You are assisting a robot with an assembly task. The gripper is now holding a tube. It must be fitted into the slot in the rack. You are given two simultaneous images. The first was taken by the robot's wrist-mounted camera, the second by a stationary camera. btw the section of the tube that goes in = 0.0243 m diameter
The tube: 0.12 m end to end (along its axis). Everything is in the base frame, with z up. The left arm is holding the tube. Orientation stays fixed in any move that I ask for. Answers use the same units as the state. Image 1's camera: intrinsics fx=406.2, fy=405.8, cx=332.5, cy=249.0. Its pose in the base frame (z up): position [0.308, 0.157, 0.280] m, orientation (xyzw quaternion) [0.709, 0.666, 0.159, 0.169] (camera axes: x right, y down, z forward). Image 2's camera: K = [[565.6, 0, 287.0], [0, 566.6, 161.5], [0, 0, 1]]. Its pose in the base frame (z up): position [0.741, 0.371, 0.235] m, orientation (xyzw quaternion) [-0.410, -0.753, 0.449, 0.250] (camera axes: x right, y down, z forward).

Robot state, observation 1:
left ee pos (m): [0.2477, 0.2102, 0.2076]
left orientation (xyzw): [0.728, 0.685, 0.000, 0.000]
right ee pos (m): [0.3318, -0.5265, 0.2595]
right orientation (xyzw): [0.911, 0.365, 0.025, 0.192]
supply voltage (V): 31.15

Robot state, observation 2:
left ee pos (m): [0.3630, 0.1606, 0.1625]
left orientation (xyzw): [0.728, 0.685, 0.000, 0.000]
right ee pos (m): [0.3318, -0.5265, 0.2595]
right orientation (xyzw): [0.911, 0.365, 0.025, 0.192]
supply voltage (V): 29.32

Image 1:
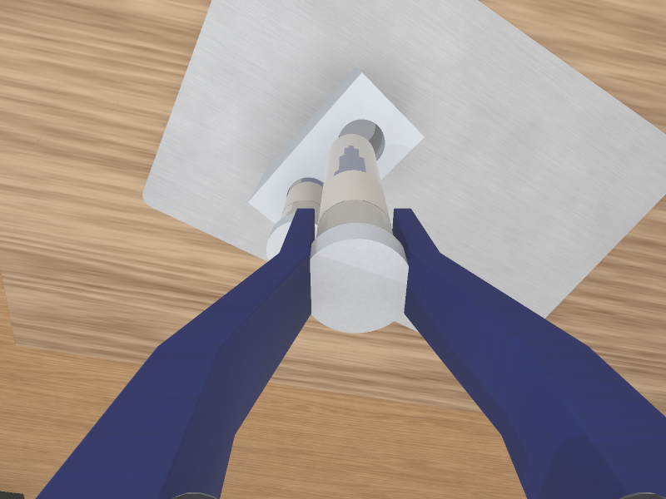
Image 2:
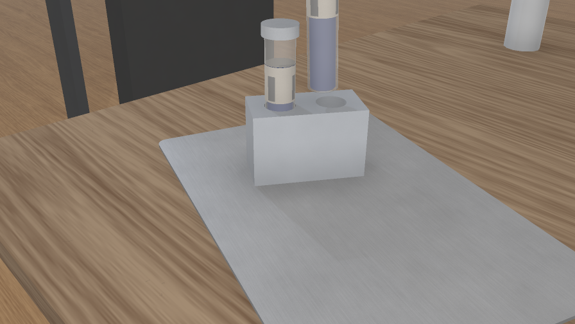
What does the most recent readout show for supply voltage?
29.32 V

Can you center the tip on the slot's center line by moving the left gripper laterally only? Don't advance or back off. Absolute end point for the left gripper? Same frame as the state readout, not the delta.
[0.3591, 0.1667, 0.1625]
